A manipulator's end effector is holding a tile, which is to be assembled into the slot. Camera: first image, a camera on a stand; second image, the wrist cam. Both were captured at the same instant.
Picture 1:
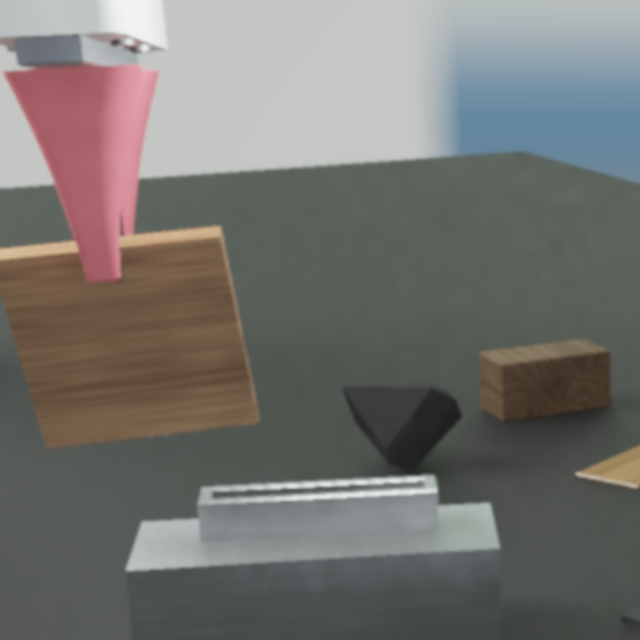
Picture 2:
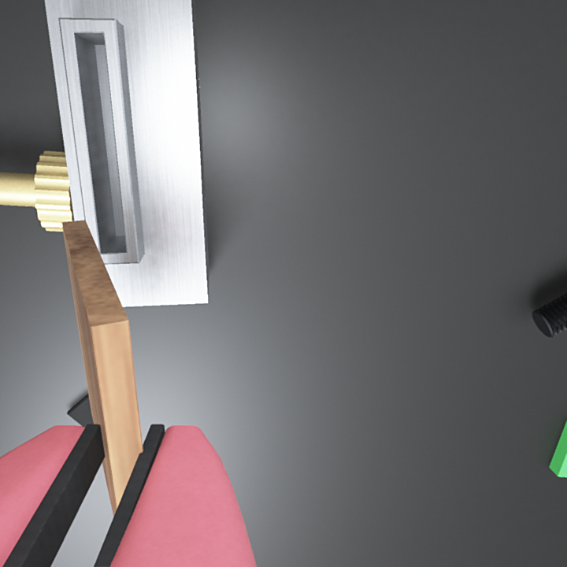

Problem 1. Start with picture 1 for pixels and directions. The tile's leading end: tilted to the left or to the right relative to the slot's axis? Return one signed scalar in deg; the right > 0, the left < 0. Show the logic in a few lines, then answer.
Leading end at x=154, y=430
30 mm back along its center line: x=129, y=330
If it were straight, that would be at x=144, y=314
The difference has a component of 14.4 px to the left
At about 4.29 px/mm, that's 14.4 / 4.29 = 3.4 mm
Its back end leans asin(3.4 / 30) = 7° that way, so its leading end points to the right
Answer: +7
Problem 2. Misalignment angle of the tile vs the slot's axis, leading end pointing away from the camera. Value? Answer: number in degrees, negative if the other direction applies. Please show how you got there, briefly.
If it were straight, the tile would be seen about 74° from end-on
It's seen about 56° from end-on
Its back end leans 74 - 56 = 18° nearer to the camera, so its leading end points further from the camera
Answer: +18
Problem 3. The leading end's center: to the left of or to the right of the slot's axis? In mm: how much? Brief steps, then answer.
Leading end at x=154, y=430, slot at x=319, y=488
Gap along the axis ≈ 16.3 mm
Pushed straight in, it lands at x=159, y=491
Its miss has a component of 159.9 px to the left
Scale that way ≈ 4.06 px/mm
Offset = 159.9 / 4.06 = 39.4 mm
Answer: 39.4 mm left
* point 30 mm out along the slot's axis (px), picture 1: x=312, y=375
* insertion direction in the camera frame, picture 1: [-0.01, 0.96, 0.28]
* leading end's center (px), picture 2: x=88, y=323
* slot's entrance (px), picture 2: x=101, y=150
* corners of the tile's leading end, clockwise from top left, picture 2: x=61, y=221, x=85, y=219, x=111, y=407, x=91, y=412
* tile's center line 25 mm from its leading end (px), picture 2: x=102, y=375
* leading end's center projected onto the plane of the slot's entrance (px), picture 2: x=102, y=300
